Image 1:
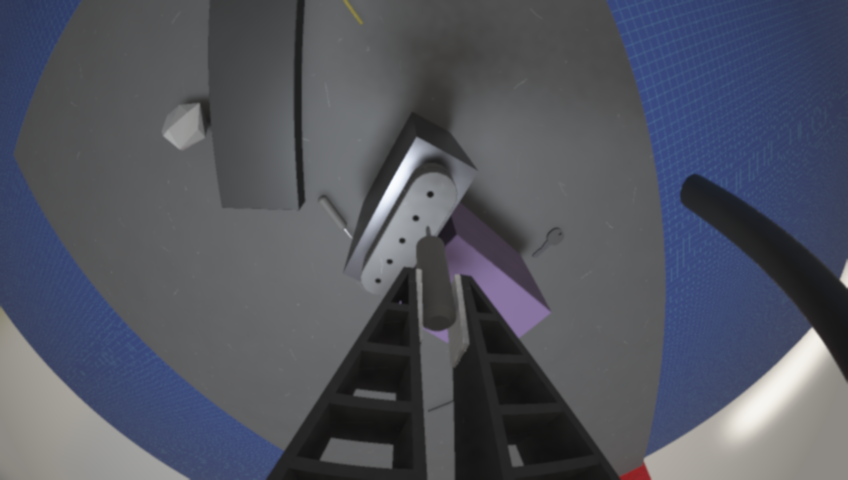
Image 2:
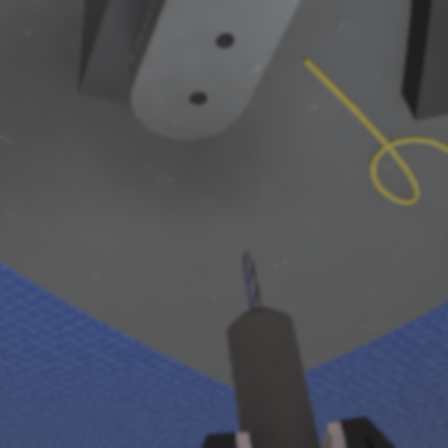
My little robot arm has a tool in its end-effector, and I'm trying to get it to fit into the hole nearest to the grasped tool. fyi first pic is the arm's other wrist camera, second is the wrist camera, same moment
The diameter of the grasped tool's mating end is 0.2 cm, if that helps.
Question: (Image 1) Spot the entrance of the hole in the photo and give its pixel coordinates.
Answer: (430, 194)
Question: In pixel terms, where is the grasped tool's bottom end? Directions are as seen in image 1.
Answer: (427, 225)
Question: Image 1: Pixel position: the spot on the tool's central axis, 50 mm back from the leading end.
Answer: (437, 316)
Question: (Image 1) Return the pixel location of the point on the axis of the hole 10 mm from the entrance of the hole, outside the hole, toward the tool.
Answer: (431, 202)
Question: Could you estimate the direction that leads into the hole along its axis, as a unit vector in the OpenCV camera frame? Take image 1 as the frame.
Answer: [-0.03, -0.48, 0.88]
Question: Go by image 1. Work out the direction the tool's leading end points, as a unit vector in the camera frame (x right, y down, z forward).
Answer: [-0.02, -0.52, 0.86]
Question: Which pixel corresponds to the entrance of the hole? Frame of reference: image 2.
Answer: (198, 98)
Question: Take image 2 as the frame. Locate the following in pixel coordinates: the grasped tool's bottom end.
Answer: (245, 249)
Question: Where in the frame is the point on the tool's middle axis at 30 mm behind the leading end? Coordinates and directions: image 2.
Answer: (274, 410)
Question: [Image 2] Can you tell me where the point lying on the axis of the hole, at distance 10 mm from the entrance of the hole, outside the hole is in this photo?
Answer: (203, 131)
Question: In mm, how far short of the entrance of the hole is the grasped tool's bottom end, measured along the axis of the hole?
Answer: 38.3 mm
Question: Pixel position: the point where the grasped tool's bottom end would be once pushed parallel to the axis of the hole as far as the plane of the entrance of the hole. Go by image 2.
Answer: (218, 100)
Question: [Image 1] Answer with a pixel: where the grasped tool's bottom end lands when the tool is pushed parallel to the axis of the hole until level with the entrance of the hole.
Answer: (422, 191)
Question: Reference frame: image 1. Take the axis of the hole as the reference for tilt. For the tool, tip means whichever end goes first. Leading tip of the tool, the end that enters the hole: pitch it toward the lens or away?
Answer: Away
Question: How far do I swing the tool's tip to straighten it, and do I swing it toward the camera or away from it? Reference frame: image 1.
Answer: 2°, away from the camera
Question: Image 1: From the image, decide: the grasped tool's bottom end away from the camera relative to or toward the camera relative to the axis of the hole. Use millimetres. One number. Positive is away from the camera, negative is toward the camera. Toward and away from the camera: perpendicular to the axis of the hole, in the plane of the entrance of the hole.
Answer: -2.3
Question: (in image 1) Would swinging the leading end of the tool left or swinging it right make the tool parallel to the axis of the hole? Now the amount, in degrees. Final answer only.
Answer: Left, 1°
